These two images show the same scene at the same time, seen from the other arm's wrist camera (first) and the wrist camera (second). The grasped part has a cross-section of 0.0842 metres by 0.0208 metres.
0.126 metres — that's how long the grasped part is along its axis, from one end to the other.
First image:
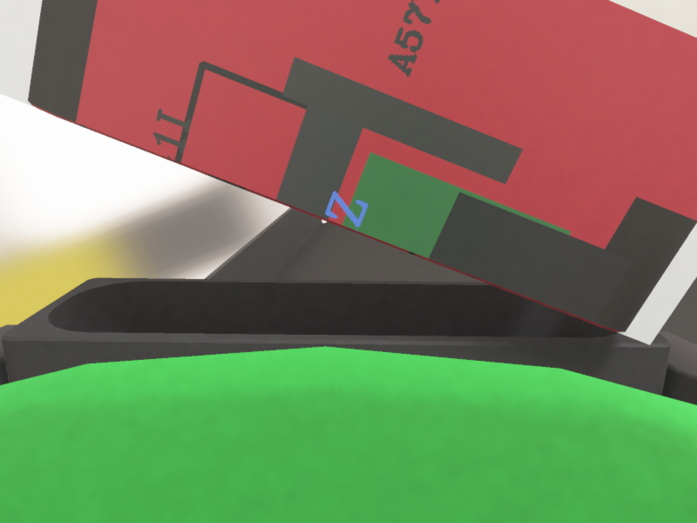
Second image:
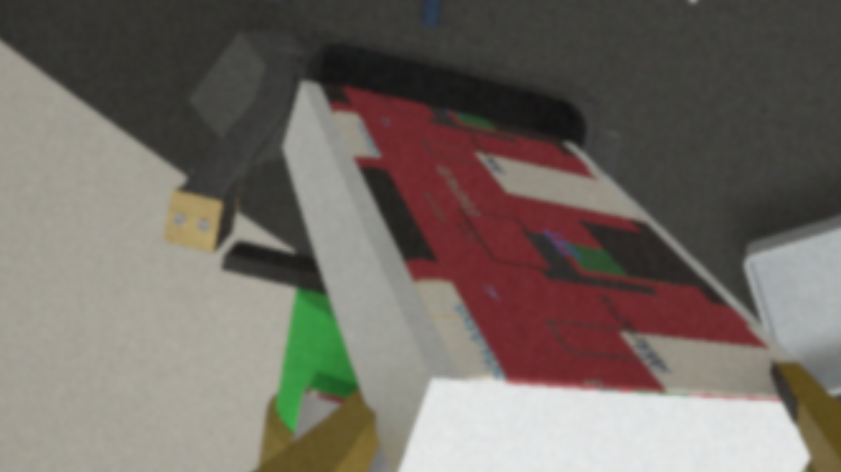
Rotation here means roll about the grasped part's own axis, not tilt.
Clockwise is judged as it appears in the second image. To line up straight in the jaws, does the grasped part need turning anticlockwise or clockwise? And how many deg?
24° anticlockwise
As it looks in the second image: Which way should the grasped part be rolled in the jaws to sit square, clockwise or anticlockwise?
Anticlockwise
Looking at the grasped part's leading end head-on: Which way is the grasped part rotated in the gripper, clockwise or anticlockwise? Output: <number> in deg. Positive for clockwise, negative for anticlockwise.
-24
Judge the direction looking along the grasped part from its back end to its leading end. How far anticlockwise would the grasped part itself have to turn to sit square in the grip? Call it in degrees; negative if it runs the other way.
24
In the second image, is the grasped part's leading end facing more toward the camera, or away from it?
Away
